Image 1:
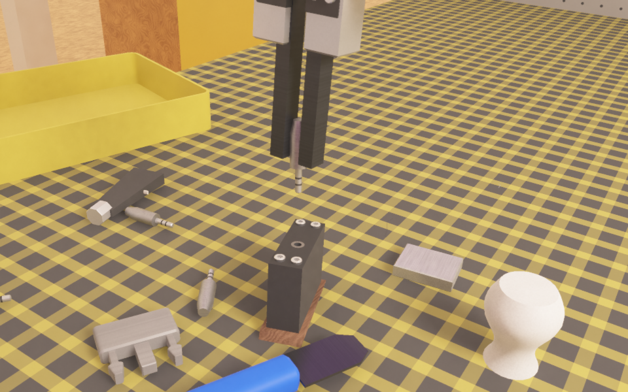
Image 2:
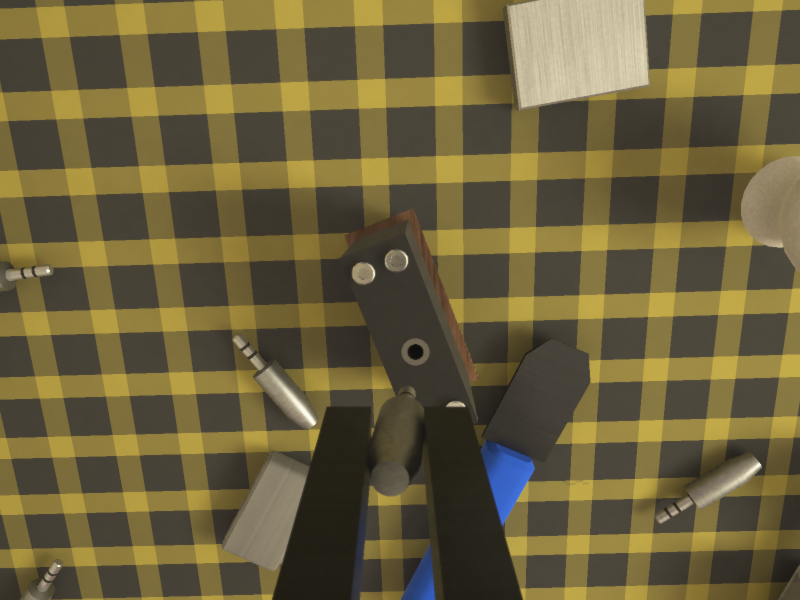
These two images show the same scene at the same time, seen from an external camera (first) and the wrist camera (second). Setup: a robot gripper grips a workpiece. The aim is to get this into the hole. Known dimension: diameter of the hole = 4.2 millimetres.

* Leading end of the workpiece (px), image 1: (298, 192)
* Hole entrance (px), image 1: (297, 244)
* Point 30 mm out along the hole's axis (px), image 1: (300, 193)
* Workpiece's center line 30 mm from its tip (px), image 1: (299, 136)
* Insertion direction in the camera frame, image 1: [-0.06, 0.91, 0.41]
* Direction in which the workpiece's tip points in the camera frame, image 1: [-0.02, 0.93, 0.38]
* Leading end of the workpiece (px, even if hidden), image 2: (407, 392)
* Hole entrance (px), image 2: (415, 351)
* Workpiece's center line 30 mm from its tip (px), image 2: (394, 454)
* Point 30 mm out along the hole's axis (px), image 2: (414, 392)
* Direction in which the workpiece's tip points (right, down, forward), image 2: [0.08, -0.20, 0.98]
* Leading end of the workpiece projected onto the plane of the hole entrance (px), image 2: (410, 351)
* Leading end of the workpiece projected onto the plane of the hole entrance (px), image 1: (295, 243)
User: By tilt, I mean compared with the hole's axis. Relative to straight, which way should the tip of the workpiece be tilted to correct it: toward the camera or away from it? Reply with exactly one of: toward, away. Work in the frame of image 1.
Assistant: away
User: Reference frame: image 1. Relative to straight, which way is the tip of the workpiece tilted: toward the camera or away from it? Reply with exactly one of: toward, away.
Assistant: toward
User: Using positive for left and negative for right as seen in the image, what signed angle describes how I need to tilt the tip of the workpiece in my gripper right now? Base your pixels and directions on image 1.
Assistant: 2°
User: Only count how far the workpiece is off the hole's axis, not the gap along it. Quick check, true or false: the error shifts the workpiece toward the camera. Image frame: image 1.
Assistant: False
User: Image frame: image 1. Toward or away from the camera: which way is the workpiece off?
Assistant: Away from the camera
